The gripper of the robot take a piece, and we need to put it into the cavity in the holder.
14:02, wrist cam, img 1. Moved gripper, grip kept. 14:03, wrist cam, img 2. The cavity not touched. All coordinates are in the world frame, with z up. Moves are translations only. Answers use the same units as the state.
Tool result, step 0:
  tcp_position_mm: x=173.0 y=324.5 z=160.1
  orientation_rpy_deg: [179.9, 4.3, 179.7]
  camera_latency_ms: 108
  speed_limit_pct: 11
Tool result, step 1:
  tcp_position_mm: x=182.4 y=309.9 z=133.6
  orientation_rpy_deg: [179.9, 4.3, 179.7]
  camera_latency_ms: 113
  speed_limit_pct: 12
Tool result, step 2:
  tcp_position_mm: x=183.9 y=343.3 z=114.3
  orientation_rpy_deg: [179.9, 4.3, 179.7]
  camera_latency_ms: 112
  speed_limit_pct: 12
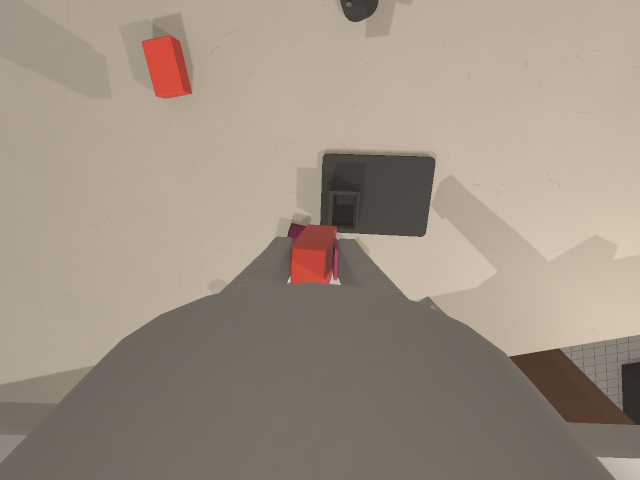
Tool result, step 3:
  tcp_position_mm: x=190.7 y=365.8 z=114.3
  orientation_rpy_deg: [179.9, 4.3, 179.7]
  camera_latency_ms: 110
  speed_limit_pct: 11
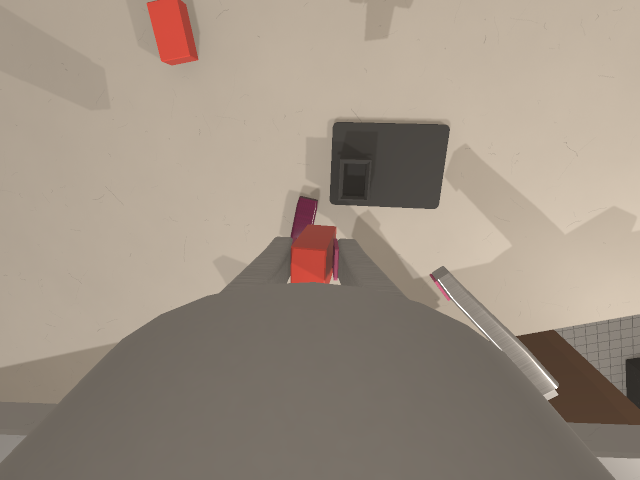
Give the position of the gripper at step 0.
x=173.0 y=324.5 z=160.1
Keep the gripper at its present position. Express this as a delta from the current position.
x=0.0 y=0.0 z=0.0
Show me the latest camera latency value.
110 ms
